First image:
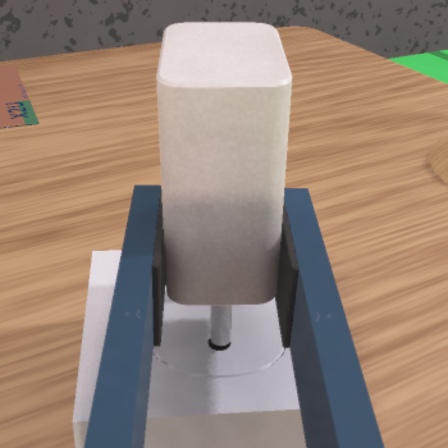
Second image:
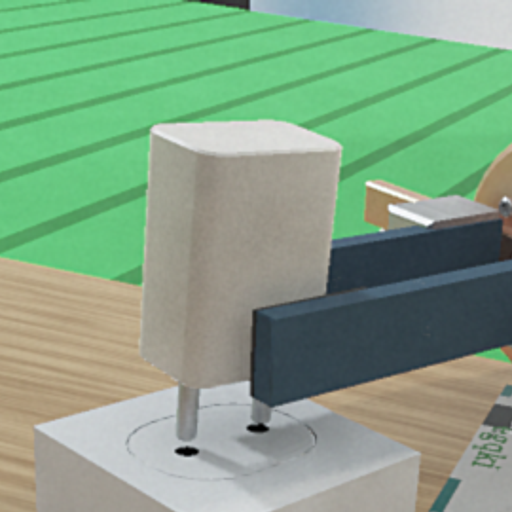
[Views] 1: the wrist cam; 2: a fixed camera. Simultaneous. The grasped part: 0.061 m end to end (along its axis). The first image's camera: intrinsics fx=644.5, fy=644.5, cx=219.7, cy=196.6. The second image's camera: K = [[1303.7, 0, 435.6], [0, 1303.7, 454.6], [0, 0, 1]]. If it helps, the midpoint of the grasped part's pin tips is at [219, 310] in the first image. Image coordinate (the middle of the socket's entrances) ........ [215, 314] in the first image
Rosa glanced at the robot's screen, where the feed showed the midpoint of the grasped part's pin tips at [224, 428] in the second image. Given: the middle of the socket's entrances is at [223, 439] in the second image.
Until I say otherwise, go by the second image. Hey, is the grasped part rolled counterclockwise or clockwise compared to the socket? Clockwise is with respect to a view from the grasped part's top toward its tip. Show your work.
Across its tip, its midline runs from [177, 439] to [268, 418]
Matched to the socket, that would run from [179, 441] to [265, 417]
So it's rolled about 5° clockwise
Final answer: clockwise
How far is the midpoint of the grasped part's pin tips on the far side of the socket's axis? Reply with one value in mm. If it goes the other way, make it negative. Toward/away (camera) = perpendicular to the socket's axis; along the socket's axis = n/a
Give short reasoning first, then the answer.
The second image: tip at [224, 428], socket at [223, 439]
The first image: tip at [219, 310], socket at [215, 314]
Let g be the gap along the axis, d the offset away from the second image's camera, and s the offset to the right in the second image
s ≈ 0.1 mm
In the second image it looks 2.3 mm out along the axis: 0.9 g + 0.43 d = 2.3
In the first image it looks 1.0 mm across the axis (right is positive): 0.83 d - 0.55 s = 1.0
Solving: g = 1.9 mm, d = 1.3 mm
Final answer: 1.3
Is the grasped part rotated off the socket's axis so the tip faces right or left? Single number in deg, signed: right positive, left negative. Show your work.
Tip at [224, 428]
50 mm back along its center line: [243, 195]
If it were straight, that would be at [231, 193]
The difference has a component of 12.1 px right
At about 5.24 px/mm, that's 12.1 / 5.24 = 2.3 mm
Its top leans asin(2.3 / 50) = 3° that way, so its tip points left
Final answer: -3
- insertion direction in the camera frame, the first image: [-0.04, 0.87, 0.50]
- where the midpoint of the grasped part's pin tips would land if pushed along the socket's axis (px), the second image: [223, 436]
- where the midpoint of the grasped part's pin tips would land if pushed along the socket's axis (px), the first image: [219, 316]
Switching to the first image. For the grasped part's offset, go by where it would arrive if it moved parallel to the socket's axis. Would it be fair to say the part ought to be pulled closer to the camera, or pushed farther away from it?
pushed
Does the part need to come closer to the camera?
No.
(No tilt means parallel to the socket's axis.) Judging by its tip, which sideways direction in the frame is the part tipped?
Right
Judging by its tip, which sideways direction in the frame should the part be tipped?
Left
